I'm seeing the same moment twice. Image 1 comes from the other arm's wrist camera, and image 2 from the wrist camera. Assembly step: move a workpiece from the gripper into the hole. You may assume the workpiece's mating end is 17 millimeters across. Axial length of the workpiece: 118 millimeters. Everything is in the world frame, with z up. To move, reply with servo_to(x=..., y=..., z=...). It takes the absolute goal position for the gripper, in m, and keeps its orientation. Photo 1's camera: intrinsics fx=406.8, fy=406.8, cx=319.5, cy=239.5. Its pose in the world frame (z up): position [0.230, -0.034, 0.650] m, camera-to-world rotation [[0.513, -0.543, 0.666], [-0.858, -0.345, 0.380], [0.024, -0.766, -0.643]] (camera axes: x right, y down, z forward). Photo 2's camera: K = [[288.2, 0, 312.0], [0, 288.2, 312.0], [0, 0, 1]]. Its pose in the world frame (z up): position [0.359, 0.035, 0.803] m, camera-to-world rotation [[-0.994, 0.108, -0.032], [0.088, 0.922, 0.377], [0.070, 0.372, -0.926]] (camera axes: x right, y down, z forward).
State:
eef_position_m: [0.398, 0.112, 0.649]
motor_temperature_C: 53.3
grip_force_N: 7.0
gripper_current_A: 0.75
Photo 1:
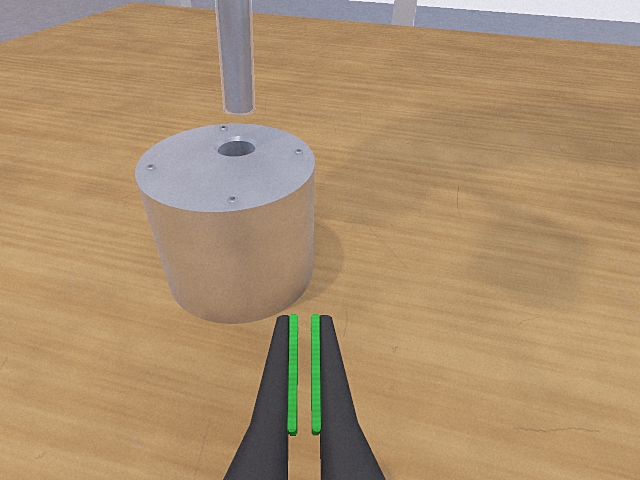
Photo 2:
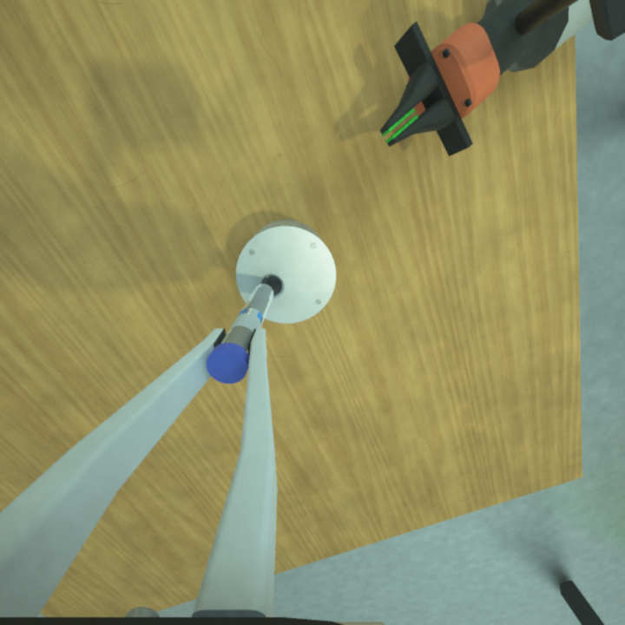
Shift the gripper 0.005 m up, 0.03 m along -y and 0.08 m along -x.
servo_to(x=0.318, y=0.082, z=0.654)
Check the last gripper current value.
0.75 A
